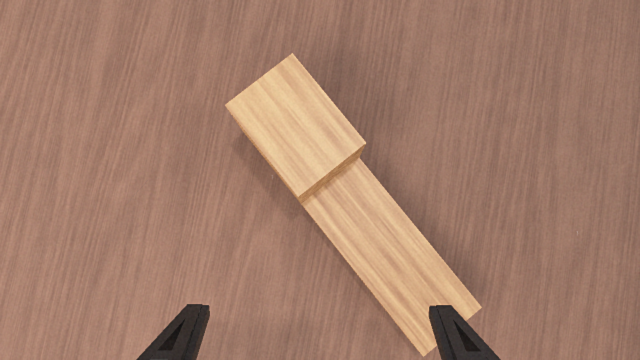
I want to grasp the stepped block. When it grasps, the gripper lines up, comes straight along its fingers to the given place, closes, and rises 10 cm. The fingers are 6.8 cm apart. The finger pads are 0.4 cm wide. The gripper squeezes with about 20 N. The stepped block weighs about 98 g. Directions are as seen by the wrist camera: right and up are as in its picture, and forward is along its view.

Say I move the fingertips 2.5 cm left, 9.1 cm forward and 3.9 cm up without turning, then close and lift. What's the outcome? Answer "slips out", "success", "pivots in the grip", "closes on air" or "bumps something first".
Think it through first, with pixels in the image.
Open fingertips: (198, 182) and (338, 182)
Their height above the table: 2.5 cm
Way in: clear.
The fingers overlap it by 2.2 cm from their tips.
They meet a corner or a slope.
That's too steep for friction to hold.
Answer: slips out
